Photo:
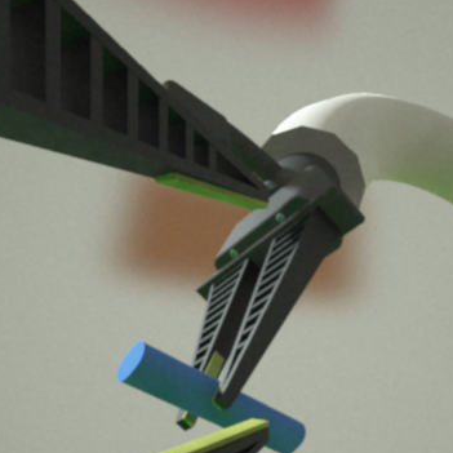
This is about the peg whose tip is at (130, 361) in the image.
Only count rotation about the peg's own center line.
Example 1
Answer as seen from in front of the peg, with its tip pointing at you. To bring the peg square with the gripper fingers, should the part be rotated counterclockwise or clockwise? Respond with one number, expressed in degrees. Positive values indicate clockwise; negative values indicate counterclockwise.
26
